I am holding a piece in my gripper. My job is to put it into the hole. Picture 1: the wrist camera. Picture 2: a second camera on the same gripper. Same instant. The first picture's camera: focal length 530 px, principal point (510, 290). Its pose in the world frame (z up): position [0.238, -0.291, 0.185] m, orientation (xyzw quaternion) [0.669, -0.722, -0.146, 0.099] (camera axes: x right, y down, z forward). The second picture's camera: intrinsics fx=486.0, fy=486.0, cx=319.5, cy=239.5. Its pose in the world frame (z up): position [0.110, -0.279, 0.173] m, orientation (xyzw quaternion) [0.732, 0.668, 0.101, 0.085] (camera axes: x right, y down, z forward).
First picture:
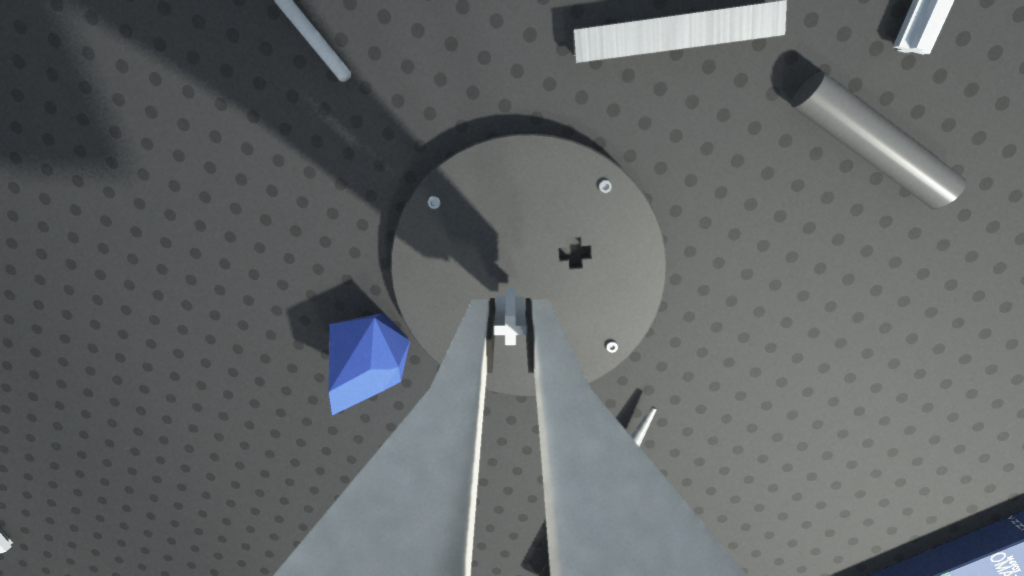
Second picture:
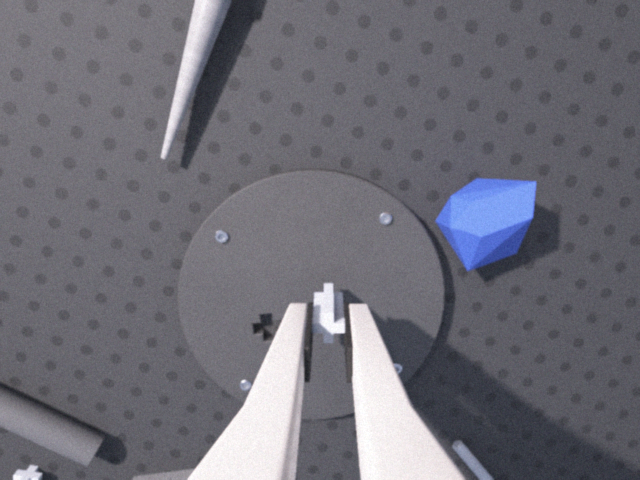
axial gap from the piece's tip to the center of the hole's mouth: 0.77 cm
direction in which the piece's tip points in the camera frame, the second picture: [0.02, -0.26, 0.96]
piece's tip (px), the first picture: (510, 300)

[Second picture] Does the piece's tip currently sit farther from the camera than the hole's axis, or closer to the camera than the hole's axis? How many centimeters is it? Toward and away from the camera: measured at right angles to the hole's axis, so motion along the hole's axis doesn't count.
closer, 1.59 cm

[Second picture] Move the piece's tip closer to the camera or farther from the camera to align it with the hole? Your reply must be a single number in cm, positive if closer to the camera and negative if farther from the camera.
-1.59
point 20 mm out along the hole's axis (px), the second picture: (263, 354)

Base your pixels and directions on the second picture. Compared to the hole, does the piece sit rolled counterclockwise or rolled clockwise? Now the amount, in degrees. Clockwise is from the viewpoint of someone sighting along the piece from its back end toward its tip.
clockwise, 6°
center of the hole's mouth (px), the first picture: (574, 253)
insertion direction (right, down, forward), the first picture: [0.05, -0.34, 0.94]
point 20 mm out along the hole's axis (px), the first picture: (578, 271)
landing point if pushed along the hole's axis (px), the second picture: (327, 288)
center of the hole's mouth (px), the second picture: (267, 327)

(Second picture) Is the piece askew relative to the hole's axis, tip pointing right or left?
right
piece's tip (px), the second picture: (328, 296)
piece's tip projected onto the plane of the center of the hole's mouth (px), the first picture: (511, 292)
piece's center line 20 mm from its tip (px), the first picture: (510, 324)

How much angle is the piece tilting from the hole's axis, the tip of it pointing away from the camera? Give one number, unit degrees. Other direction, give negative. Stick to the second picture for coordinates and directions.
0
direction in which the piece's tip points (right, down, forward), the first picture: [0.00, -0.34, 0.94]
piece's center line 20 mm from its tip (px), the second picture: (328, 321)
